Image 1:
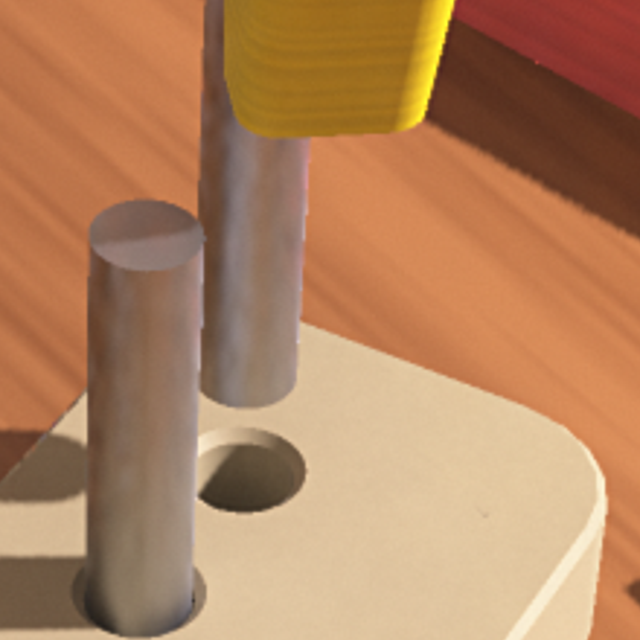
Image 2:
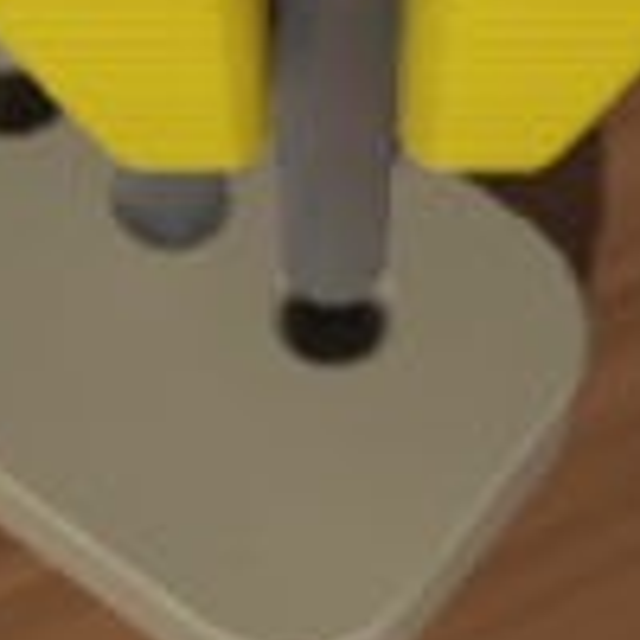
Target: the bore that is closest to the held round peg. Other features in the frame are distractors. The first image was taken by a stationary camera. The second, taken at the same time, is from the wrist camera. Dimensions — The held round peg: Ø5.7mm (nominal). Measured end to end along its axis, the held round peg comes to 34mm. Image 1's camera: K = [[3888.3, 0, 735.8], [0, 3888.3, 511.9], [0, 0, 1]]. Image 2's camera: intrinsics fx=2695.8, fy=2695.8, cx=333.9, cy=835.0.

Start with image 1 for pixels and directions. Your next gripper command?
It's lined up and straight, so slide it straight in.
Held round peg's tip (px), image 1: (244, 374)
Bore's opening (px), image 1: (241, 469)
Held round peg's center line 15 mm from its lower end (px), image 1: (254, 158)
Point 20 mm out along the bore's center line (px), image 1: (253, 189)
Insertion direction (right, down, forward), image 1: [-0.12, 0.73, 0.67]
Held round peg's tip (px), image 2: (334, 254)
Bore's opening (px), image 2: (334, 308)
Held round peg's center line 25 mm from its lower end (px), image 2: (334, 20)
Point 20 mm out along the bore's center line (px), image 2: (333, 144)
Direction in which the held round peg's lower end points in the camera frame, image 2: [0.00, 0.21, 0.98]
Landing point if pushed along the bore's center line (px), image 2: (334, 307)
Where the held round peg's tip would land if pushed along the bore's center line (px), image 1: (240, 469)

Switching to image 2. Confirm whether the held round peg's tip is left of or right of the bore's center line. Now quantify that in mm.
0.0 mm
